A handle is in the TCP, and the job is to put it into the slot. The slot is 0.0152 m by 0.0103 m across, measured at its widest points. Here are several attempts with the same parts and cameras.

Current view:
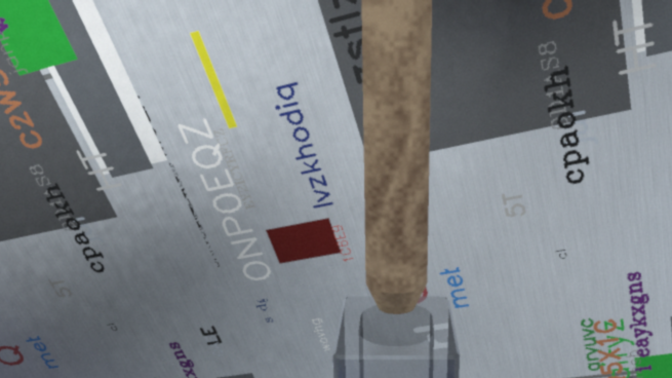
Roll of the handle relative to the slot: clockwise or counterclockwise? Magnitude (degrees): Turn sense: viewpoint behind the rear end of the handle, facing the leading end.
0 degrees
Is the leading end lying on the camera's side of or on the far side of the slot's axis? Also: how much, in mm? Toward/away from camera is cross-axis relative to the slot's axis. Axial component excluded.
0.0 mm
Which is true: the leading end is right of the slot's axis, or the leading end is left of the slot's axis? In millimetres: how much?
0.0 mm
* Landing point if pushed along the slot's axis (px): (396, 323)

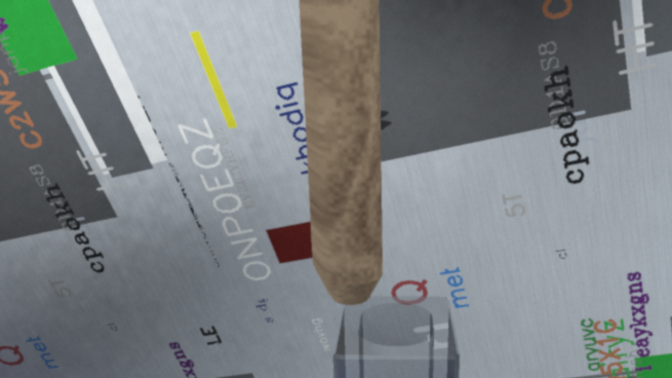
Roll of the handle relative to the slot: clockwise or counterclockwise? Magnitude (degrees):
22 degrees counterclockwise
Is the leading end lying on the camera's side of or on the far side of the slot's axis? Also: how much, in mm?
2.8 mm to the far side
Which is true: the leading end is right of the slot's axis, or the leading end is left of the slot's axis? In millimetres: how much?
6.8 mm left
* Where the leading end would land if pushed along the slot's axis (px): (348, 315)

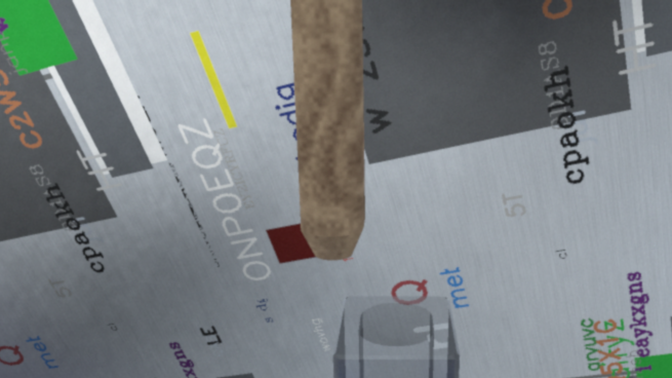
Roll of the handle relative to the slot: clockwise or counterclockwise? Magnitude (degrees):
0 degrees
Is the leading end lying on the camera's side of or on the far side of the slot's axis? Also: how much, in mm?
1.0 mm to the far side
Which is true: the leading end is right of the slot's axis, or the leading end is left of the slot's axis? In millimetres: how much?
8.4 mm left
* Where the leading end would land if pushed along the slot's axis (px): (336, 321)

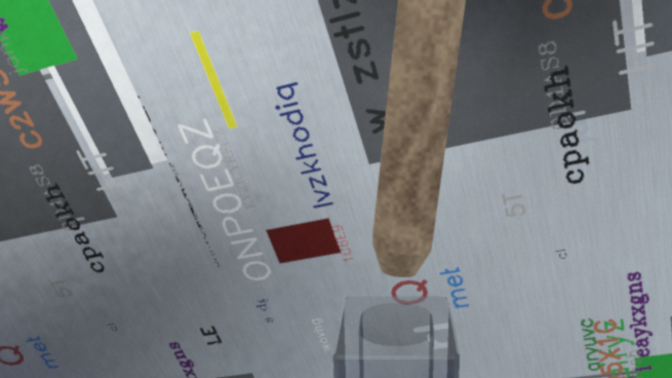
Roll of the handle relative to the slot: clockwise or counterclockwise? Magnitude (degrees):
2 degrees counterclockwise
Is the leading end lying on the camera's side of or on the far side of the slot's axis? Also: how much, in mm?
4.5 mm to the far side
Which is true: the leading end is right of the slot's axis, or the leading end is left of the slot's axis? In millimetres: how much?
0.2 mm right
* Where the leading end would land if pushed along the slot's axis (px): (397, 310)

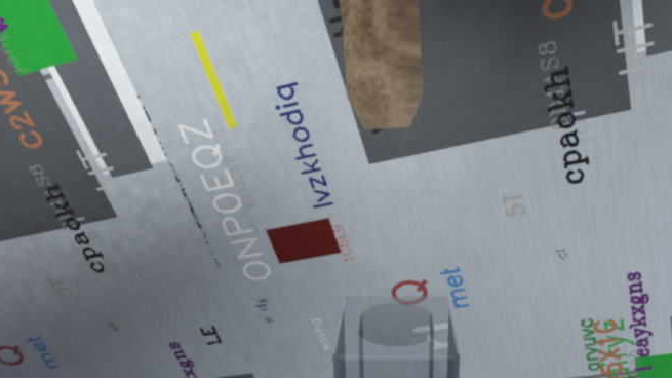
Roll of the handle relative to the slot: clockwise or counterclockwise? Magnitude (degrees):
16 degrees clockwise
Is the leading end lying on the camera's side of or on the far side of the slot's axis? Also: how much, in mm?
1.6 mm to the far side
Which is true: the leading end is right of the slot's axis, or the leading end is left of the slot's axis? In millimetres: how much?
1.1 mm left
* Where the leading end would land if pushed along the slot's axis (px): (388, 318)

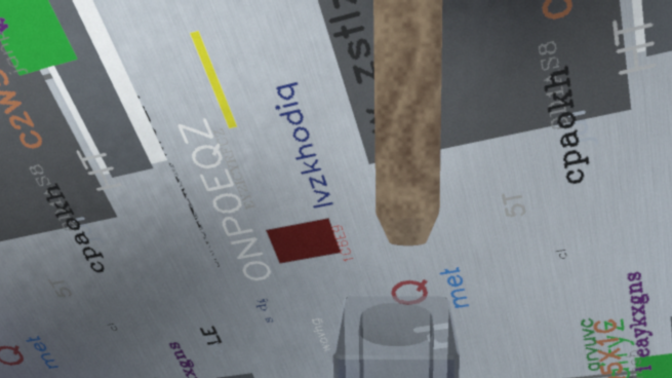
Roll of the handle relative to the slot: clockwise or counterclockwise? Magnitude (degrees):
5 degrees clockwise
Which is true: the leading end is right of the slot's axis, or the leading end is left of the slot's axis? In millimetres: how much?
1.6 mm right
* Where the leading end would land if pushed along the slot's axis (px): (407, 323)

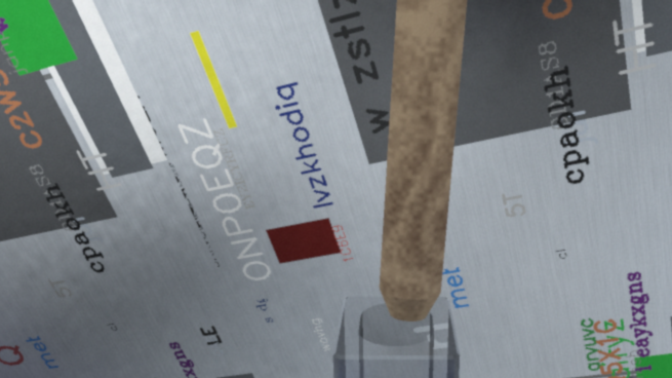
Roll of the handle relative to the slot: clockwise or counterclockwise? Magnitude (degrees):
2 degrees clockwise
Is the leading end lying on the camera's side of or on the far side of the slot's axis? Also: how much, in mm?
1.0 mm to the camera's side
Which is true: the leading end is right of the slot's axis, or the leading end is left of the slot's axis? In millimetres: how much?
1.7 mm right
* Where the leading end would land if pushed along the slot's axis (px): (408, 325)

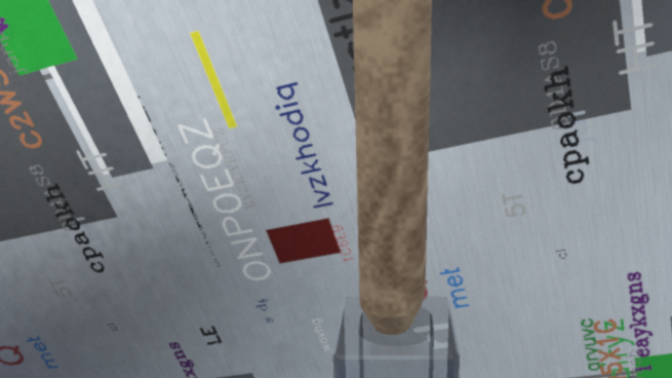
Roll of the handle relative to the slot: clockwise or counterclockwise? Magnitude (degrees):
7 degrees clockwise
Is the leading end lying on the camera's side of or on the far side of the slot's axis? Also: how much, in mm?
2.0 mm to the camera's side
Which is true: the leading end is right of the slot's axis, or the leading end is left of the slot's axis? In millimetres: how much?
0.4 mm left
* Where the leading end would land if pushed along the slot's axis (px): (393, 328)
